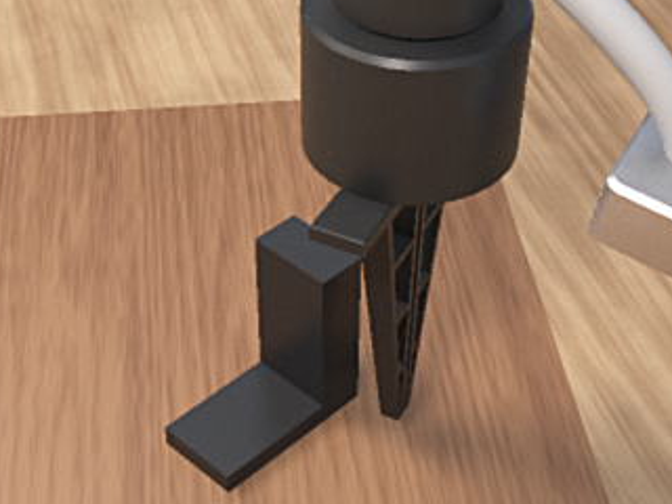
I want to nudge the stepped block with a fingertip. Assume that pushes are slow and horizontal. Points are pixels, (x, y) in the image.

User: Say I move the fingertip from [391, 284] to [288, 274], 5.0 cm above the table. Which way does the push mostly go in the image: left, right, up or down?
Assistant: left

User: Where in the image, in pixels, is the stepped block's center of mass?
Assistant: [293, 345]

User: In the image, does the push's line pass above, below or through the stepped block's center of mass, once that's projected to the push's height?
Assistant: Above it

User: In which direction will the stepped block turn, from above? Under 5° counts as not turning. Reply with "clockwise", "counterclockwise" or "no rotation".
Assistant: counterclockwise
